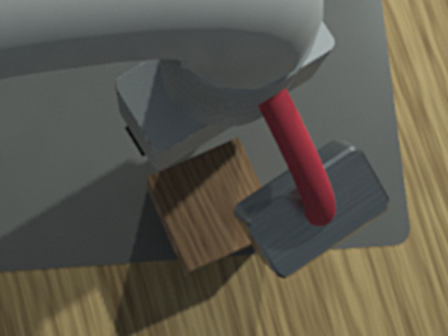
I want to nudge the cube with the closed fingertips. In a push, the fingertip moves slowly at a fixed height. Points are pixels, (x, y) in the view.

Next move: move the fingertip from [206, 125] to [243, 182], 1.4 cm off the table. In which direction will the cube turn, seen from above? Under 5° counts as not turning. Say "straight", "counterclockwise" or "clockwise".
clockwise
